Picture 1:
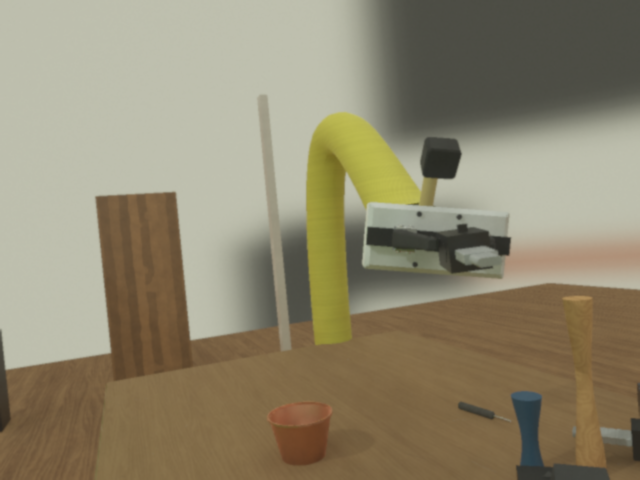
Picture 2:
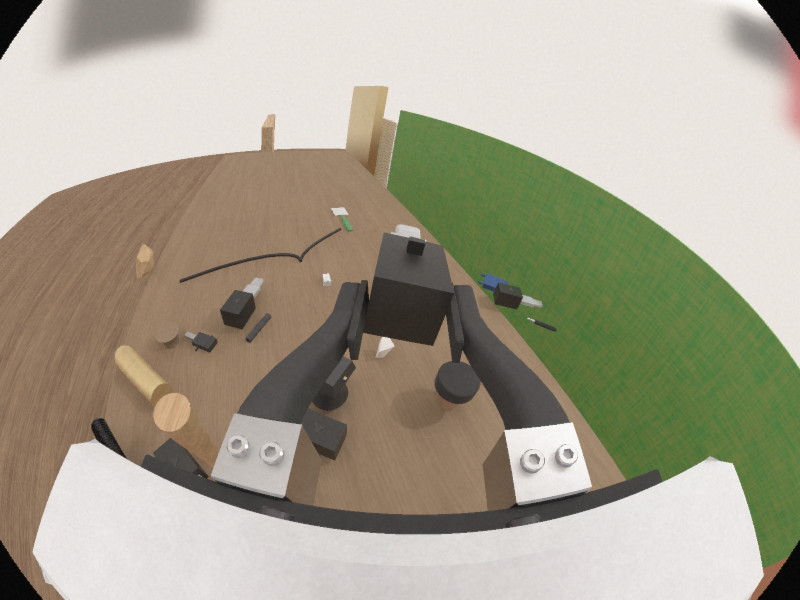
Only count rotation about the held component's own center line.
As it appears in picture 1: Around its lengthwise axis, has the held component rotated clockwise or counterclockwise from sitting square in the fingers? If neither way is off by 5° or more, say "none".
Counterclockwise
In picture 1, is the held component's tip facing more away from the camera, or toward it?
Toward
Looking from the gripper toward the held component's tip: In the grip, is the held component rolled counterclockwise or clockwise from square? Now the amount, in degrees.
Clockwise, 12°
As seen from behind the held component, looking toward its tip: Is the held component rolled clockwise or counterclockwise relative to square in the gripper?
Clockwise
